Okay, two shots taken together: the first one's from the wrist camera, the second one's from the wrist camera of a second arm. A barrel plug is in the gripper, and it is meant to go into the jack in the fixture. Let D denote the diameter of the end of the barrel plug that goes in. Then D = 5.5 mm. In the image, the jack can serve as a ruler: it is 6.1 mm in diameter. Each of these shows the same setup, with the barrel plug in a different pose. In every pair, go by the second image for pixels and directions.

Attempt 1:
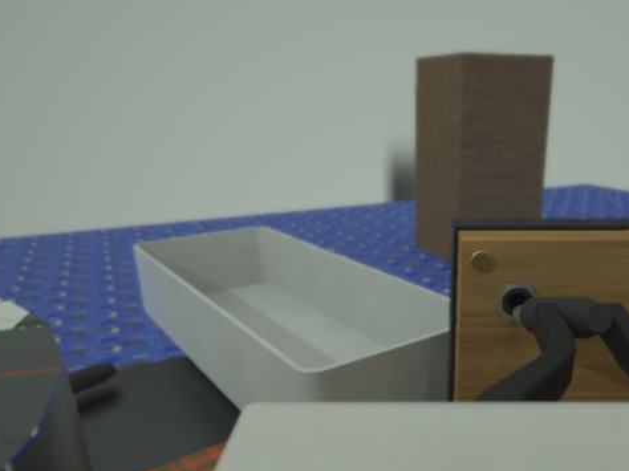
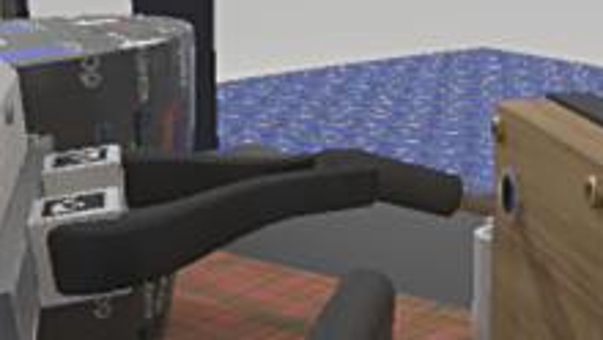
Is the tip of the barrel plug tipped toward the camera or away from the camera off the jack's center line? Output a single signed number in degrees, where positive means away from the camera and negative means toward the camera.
18
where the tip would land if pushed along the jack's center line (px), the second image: (507, 205)
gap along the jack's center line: 0.4 cm

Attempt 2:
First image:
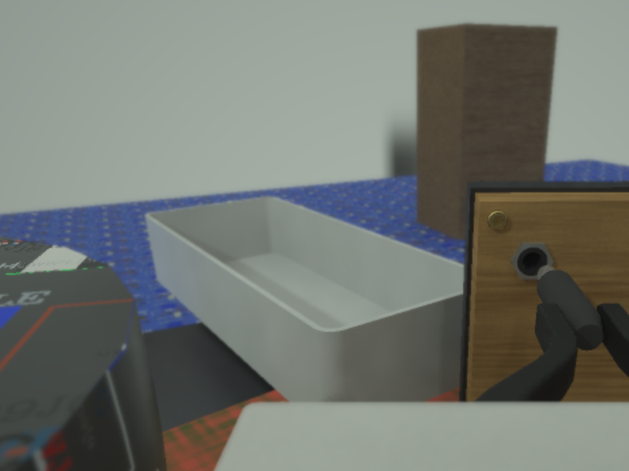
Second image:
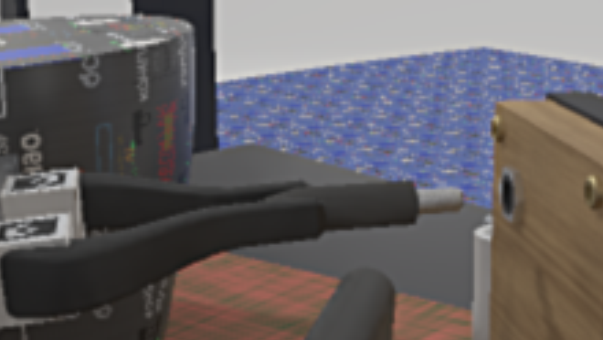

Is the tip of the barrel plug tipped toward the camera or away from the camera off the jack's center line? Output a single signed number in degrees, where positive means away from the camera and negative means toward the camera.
0
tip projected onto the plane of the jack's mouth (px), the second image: (510, 196)
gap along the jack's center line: 1.1 cm

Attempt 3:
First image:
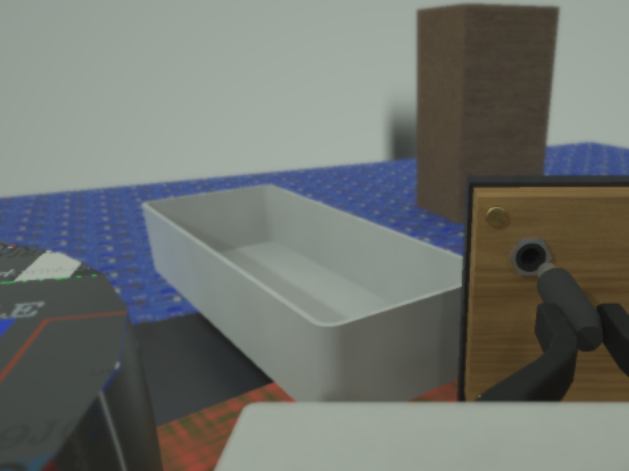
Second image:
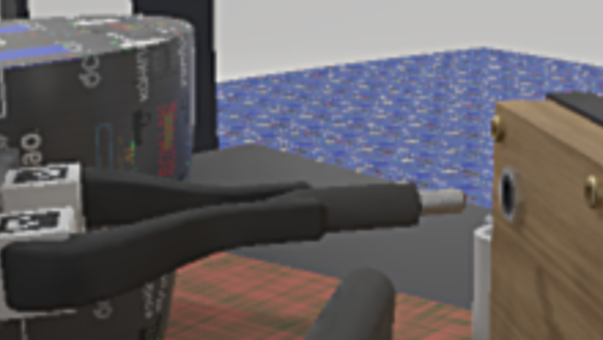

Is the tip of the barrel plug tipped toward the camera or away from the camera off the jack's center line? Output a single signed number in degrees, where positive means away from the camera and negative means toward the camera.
0
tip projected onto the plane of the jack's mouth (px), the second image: (510, 198)
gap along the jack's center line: 1.1 cm

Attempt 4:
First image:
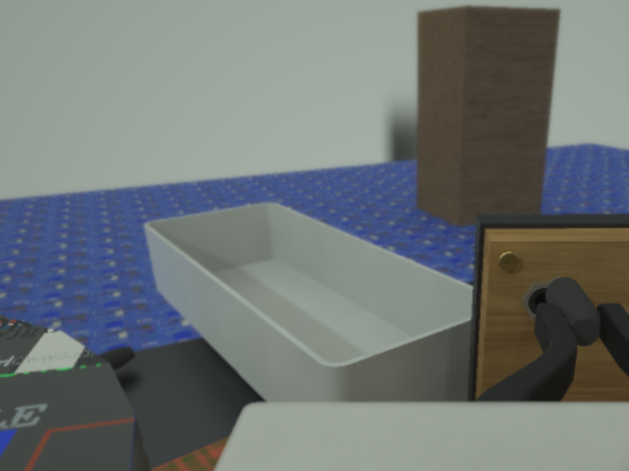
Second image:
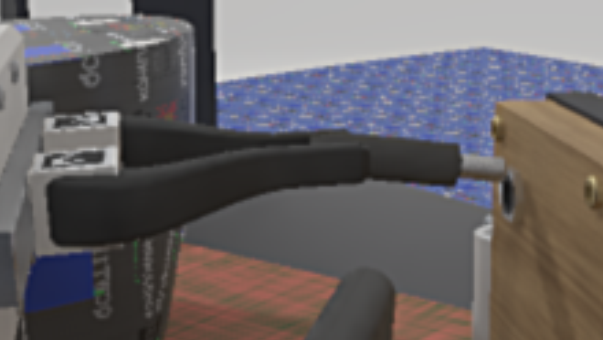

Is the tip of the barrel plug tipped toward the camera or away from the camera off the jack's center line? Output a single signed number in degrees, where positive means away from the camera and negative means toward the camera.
-4
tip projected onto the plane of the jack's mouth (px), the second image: (512, 170)
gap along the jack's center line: 0.2 cm
